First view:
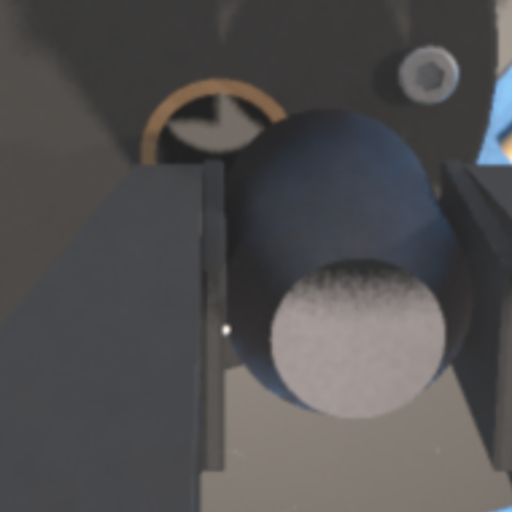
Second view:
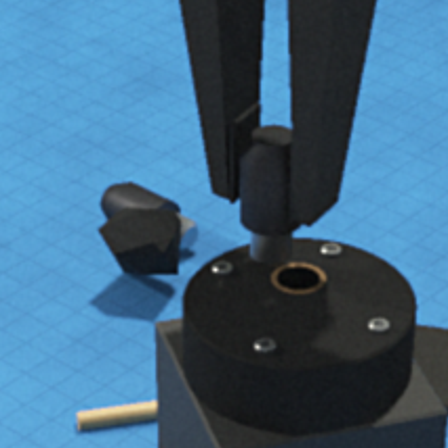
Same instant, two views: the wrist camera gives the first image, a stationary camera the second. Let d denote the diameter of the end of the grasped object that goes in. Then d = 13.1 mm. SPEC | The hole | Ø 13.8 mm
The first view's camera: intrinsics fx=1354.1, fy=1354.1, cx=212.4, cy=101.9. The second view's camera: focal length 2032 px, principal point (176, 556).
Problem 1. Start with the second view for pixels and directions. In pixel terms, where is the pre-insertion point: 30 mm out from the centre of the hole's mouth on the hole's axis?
(301, 195)
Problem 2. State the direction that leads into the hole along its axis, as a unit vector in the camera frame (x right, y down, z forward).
[0.01, 0.75, 0.66]
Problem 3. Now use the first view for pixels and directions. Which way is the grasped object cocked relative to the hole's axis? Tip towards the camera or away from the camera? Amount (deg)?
0°
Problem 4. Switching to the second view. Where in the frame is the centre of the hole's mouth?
(298, 278)
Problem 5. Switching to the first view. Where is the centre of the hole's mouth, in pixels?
(219, 155)
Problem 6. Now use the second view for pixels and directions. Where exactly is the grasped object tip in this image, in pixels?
(271, 258)
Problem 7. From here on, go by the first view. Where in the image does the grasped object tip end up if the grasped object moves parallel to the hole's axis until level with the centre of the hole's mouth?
(311, 153)
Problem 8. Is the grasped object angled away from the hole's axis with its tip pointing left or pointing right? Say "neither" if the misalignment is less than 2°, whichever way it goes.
neither
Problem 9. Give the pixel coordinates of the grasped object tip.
(314, 165)
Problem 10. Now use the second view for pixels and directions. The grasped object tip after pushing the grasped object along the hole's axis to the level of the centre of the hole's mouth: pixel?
(270, 269)
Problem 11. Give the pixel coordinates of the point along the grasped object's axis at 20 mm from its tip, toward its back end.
(272, 202)
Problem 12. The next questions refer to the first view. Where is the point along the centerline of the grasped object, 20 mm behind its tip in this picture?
(330, 231)
